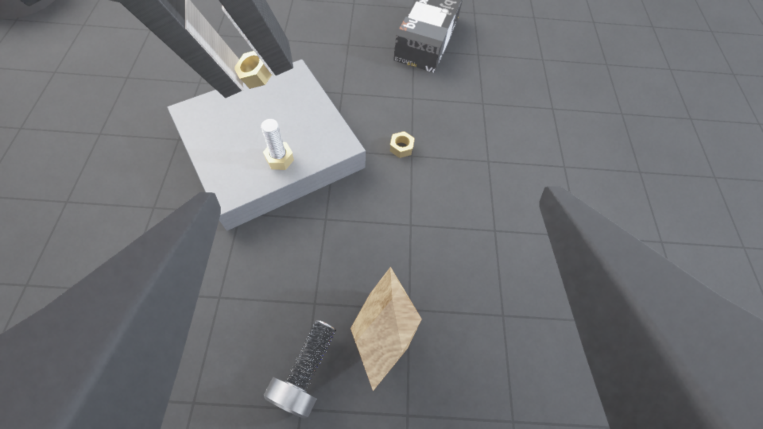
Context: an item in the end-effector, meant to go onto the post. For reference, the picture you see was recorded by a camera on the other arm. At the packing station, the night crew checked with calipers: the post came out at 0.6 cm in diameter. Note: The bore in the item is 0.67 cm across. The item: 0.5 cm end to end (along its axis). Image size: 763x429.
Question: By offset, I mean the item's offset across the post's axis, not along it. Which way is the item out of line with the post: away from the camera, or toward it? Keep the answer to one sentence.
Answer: It is out of line away from the camera.

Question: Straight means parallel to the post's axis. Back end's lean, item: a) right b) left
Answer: b

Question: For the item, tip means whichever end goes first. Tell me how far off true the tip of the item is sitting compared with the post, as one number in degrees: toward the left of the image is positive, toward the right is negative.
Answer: -20°

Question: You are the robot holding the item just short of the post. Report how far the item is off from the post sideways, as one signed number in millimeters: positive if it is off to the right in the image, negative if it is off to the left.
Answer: +1.4 mm

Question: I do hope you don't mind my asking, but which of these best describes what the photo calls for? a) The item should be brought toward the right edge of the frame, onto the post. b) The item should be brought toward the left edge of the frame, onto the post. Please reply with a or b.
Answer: b

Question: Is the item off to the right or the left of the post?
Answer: It's off to the right.
